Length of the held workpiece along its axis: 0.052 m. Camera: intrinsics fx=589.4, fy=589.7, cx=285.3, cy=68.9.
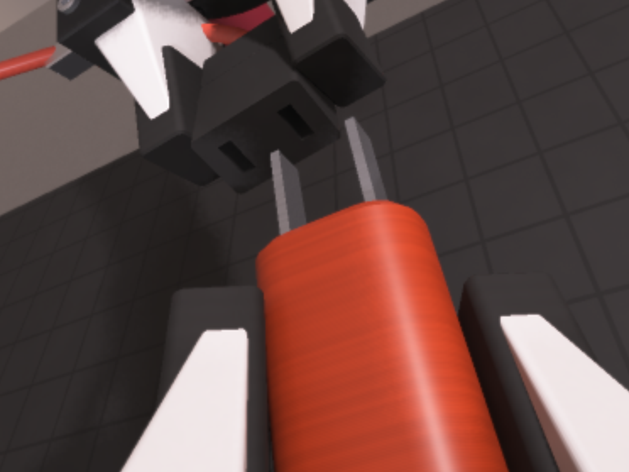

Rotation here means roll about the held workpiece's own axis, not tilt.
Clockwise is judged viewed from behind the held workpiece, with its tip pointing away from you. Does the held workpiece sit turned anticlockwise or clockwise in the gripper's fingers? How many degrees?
28° anticlockwise
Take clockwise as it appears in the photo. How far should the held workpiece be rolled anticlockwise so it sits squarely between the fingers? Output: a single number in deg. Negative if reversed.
-28
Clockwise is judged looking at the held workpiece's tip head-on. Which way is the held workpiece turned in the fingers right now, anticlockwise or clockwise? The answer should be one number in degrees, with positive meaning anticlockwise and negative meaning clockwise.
-28
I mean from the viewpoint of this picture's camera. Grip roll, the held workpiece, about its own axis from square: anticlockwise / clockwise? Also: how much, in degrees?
28° anticlockwise
